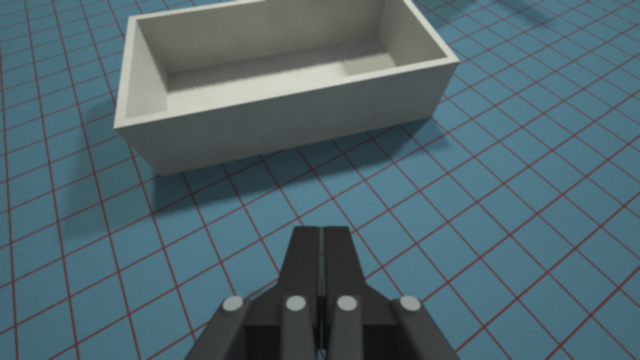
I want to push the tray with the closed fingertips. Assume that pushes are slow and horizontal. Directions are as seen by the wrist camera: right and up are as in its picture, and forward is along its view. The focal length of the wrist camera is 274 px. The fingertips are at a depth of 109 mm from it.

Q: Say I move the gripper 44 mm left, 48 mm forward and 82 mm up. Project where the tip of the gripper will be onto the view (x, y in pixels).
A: (244, 83)

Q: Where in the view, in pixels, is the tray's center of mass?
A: (287, 76)

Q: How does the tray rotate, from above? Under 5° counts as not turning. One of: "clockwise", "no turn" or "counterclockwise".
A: clockwise

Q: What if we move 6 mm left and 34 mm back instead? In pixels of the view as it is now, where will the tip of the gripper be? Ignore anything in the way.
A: (301, 278)

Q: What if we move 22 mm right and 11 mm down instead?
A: (377, 275)
